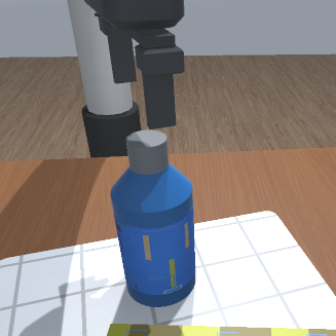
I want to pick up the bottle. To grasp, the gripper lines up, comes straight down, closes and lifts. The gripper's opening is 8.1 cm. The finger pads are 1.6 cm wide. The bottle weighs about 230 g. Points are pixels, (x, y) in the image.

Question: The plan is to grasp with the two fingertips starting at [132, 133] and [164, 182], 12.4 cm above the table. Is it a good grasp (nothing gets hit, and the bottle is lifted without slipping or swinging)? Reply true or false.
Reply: true
